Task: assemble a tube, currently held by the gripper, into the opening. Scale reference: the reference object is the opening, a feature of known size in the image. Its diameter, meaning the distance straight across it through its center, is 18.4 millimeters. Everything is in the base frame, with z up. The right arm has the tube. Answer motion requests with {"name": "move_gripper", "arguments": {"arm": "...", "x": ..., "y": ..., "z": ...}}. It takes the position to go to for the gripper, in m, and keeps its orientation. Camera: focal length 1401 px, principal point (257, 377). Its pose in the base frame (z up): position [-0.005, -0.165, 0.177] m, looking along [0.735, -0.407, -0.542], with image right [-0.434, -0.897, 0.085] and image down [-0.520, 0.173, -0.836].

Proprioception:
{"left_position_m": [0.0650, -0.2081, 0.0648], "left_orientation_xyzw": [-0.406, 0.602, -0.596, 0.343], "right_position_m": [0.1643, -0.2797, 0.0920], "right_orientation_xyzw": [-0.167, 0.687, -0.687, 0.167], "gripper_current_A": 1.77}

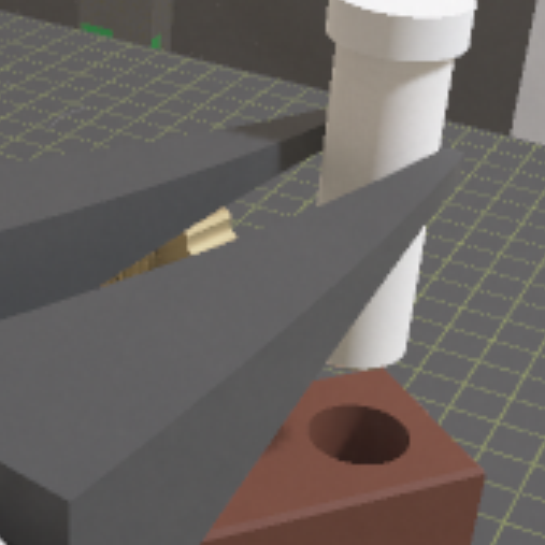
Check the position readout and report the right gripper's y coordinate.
-0.2797
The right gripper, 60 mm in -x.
{"name": "move_gripper", "arguments": {"arm": "right", "x": 0.1043, "y": -0.2797, "z": 0.0920}}
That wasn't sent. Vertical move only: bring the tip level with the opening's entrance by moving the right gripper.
{"name": "move_gripper", "arguments": {"arm": "right", "x": 0.1643, "y": -0.2797, "z": 0.0707}}
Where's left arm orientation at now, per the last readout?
[-0.406, 0.602, -0.596, 0.343]
